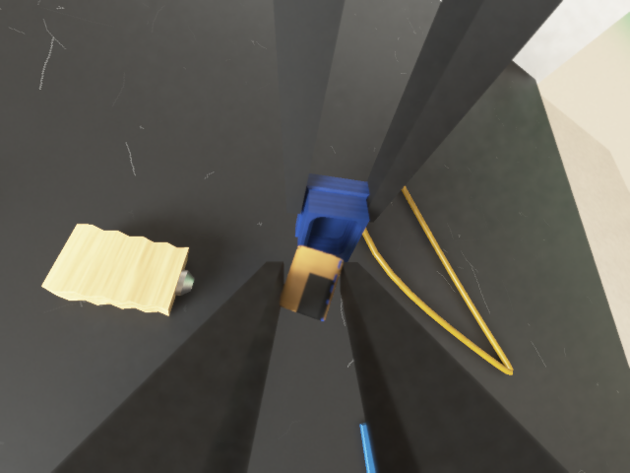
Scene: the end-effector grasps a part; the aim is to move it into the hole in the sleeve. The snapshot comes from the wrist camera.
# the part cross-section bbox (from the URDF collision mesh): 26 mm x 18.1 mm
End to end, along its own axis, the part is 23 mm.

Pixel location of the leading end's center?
(321, 257)
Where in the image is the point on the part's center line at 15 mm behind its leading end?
(310, 292)
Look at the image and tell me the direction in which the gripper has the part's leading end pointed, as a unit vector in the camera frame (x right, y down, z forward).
[0.32, -0.92, 0.22]
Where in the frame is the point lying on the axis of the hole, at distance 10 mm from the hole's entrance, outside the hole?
(330, 258)
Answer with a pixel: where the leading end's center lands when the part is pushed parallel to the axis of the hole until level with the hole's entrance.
(321, 230)
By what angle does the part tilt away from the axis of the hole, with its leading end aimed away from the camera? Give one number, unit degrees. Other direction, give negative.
-24
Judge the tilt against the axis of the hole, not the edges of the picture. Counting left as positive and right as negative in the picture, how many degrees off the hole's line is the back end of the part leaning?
20°
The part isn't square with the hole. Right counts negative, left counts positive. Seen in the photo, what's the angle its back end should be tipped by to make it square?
-20°
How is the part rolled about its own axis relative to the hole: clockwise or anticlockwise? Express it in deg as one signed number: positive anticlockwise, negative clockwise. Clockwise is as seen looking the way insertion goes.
10
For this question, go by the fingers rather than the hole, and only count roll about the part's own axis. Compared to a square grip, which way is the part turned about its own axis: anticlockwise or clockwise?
Anticlockwise
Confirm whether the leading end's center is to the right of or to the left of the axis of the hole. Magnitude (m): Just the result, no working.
0.0040 m left
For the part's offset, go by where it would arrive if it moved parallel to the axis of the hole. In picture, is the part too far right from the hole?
No
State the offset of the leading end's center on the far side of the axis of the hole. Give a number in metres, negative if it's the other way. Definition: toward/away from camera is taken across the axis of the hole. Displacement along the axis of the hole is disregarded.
-0.0076
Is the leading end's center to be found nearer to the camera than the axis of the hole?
Yes
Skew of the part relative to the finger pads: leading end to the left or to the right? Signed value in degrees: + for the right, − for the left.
18
